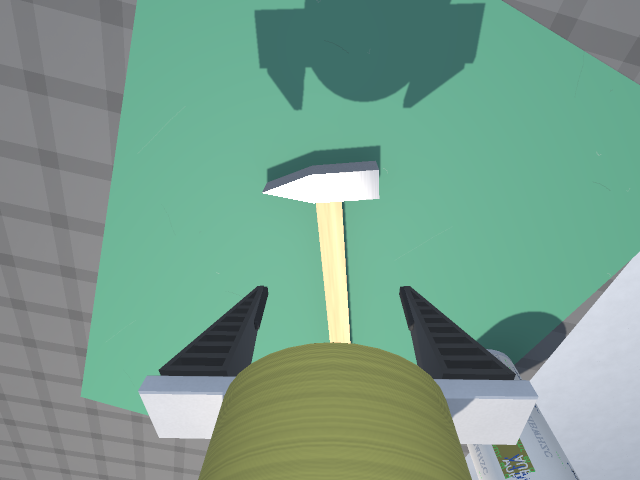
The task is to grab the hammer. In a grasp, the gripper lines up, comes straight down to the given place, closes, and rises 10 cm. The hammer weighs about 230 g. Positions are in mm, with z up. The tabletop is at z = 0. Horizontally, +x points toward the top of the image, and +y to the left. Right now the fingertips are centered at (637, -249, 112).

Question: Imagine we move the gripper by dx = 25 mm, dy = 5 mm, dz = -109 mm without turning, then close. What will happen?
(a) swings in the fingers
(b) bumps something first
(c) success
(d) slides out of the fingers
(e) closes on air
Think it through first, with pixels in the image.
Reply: Open fingertips: (284, 163) and (368, 162)
Their height above the table: 3 mm
Way in: a finger hits the hammer at (371, 172).
Answer: b

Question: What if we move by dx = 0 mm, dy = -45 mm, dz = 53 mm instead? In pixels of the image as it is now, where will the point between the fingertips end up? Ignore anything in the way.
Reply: (482, 403)

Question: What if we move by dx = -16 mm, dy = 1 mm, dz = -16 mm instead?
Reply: (329, 296)

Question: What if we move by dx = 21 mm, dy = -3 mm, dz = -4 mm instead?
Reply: (340, 244)

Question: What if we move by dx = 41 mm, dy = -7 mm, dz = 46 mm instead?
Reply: (365, 274)

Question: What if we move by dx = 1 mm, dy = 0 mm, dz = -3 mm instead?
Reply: (333, 284)

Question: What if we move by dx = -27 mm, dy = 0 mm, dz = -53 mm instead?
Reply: (332, 271)

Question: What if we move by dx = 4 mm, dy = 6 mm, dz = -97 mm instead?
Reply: (324, 196)

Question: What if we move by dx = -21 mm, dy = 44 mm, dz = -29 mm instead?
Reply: (252, 285)
